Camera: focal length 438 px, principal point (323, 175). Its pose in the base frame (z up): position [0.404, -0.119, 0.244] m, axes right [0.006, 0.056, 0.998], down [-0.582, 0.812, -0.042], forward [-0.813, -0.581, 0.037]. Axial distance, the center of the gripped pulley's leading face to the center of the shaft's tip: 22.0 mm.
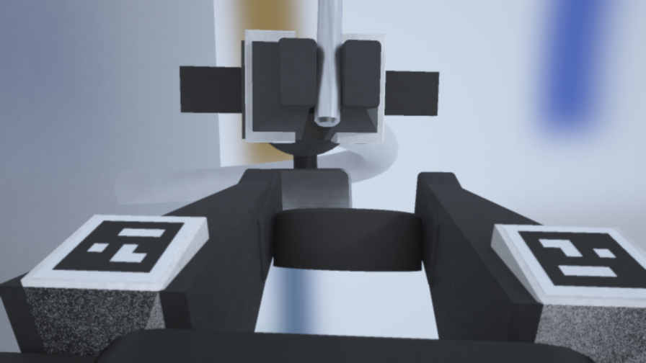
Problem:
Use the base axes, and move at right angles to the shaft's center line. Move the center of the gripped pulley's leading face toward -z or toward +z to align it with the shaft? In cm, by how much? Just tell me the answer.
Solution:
-z, 0.55 cm
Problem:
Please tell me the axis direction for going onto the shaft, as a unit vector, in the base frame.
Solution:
[0.44, -0.90, 0.08]
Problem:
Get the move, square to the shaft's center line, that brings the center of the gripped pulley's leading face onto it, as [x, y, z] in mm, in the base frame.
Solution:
[-0.2, -0.6, -5.5]
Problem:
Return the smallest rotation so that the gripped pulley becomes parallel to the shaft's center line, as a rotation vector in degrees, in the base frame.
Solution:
[0, 0, 0]
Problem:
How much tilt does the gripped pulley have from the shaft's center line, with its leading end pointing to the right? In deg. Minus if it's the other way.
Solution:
0
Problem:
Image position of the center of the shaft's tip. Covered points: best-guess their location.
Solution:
(327, 124)
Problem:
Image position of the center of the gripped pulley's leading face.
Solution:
(347, 214)
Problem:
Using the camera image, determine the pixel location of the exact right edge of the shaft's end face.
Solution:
(335, 124)
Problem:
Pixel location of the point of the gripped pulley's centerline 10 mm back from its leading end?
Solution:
(347, 257)
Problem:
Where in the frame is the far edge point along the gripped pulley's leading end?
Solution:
(346, 219)
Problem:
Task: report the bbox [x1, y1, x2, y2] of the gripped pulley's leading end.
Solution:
[275, 207, 421, 219]
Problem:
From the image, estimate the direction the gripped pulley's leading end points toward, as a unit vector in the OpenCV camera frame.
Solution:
[0.03, -0.99, 0.17]
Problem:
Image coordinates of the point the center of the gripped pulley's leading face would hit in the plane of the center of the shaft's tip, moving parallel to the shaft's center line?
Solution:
(349, 124)
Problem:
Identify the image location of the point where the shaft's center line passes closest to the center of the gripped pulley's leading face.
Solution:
(324, 213)
